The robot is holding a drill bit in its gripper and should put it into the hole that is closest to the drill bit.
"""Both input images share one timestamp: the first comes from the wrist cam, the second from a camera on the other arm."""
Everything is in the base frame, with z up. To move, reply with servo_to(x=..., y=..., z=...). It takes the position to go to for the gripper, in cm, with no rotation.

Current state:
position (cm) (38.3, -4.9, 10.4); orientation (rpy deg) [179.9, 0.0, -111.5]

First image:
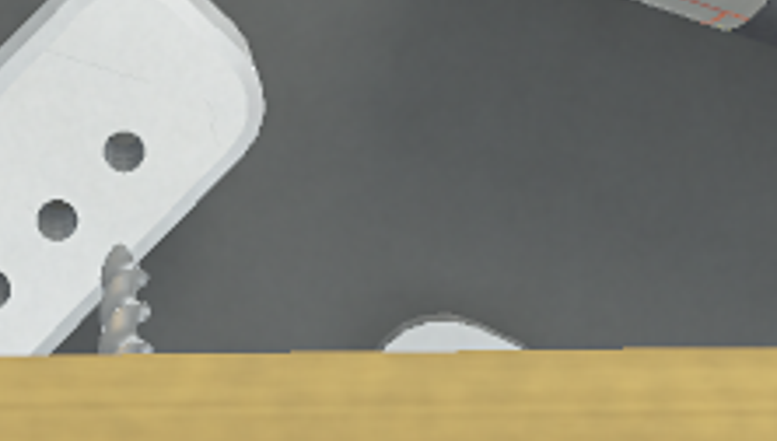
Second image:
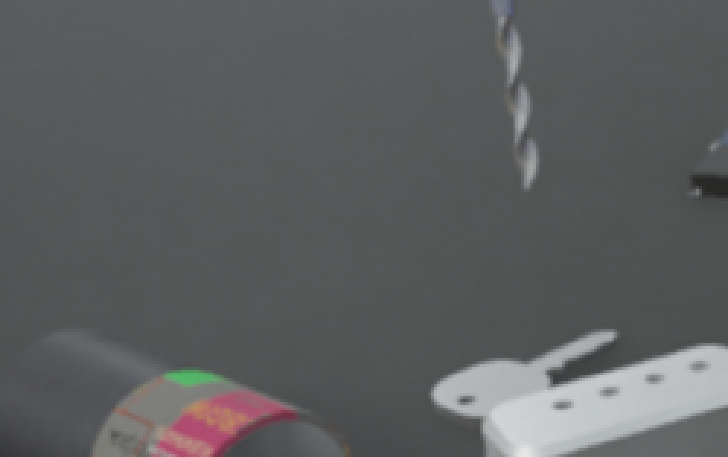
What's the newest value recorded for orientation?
[179.9, 0.0, -111.5]
